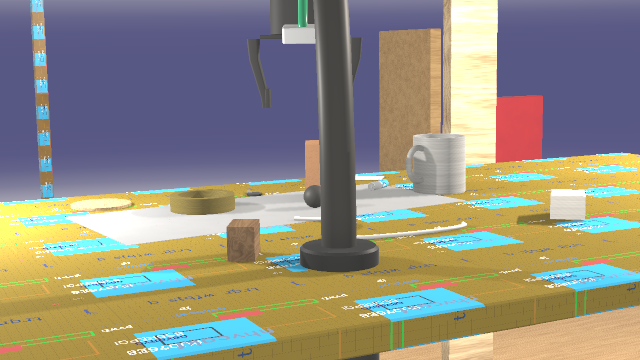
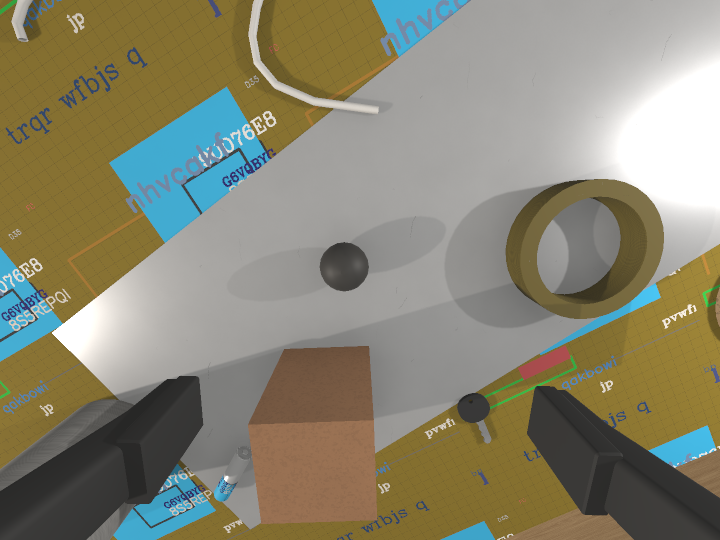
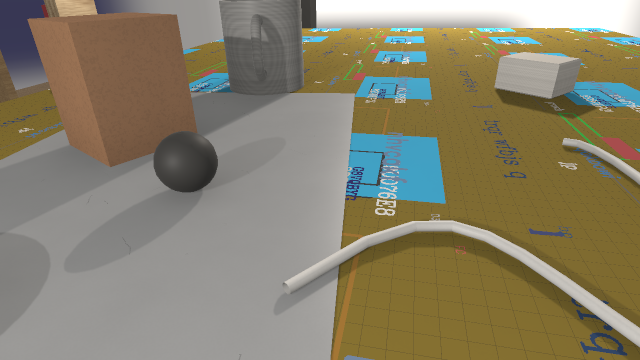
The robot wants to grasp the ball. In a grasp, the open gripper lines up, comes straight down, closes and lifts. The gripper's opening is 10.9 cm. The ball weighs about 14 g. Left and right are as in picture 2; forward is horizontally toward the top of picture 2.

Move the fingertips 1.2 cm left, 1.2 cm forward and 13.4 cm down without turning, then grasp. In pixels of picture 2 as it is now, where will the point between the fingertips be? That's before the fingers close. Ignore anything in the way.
(345, 273)

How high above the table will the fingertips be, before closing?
1.9 cm

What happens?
It's held firmly, and lifts cleanly.
